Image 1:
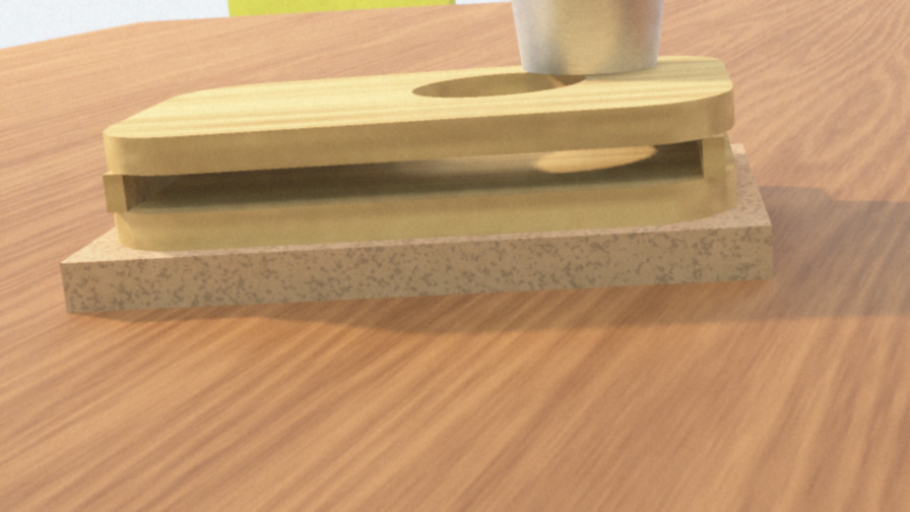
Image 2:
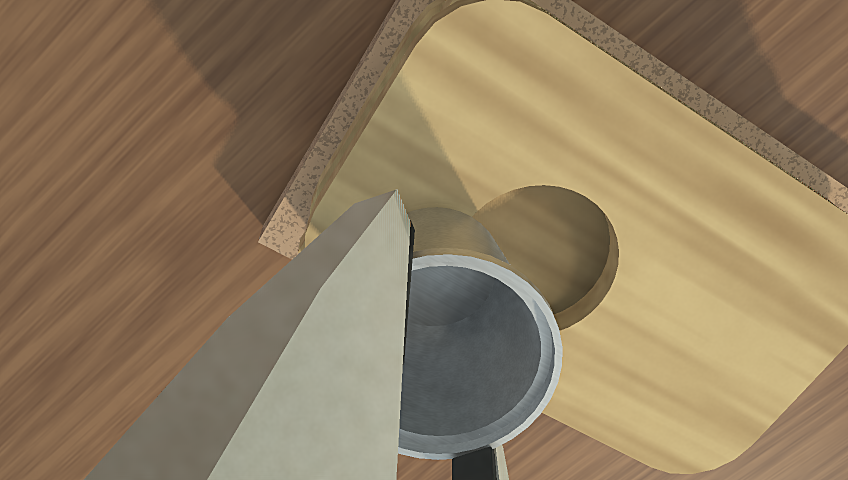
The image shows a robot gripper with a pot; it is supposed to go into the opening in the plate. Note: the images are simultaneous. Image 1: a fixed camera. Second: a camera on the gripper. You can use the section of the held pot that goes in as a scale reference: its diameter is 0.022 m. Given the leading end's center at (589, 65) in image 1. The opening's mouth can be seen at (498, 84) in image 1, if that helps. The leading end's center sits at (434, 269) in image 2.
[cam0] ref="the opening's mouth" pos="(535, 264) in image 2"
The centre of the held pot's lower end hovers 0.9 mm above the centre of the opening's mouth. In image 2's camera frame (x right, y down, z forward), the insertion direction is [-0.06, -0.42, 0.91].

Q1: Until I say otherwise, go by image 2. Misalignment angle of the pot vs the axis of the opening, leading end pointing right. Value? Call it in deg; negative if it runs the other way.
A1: 1

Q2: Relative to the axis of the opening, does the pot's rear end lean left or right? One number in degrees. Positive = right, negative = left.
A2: -1

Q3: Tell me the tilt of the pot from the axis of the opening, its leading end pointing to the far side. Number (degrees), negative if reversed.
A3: 1
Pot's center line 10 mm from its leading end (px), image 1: (587, 4)
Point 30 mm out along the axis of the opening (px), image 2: (577, 365)
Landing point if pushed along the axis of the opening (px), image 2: (433, 267)
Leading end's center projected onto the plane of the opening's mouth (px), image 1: (589, 71)

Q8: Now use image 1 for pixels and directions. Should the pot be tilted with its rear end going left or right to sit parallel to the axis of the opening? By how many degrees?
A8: Left, 2°

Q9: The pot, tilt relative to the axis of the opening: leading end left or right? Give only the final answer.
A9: Left

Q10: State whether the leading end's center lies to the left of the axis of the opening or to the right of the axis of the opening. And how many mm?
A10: Right, 15 mm

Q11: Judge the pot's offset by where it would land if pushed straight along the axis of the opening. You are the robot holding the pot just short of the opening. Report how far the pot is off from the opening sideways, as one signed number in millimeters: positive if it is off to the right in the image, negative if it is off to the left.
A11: +15 mm
